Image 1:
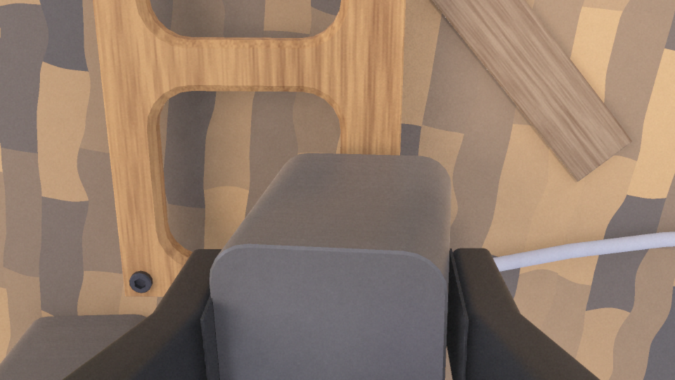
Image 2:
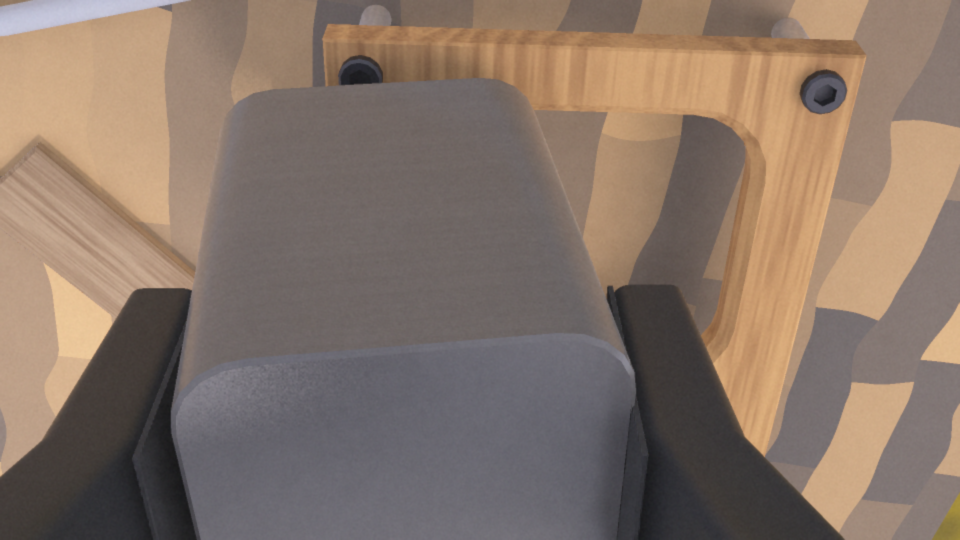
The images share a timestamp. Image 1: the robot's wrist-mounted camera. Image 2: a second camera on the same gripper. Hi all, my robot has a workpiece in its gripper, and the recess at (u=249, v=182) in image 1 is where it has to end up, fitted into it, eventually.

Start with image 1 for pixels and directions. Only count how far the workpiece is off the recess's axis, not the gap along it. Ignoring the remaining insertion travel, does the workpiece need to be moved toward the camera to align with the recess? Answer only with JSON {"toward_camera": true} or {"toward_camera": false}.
{"toward_camera": true}

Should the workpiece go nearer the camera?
Yes

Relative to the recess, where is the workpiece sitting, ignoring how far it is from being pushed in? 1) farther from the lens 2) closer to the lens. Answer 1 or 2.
1

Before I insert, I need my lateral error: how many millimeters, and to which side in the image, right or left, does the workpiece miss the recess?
33.4 mm, right

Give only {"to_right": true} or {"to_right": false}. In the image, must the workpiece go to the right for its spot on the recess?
{"to_right": false}

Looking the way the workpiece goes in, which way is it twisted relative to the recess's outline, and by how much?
Counterclockwise, 2°

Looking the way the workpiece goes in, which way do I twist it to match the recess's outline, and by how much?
Clockwise, 2°

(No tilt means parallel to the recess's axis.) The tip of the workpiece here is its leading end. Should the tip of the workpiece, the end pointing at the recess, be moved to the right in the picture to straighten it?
No

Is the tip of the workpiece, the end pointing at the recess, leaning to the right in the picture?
Yes
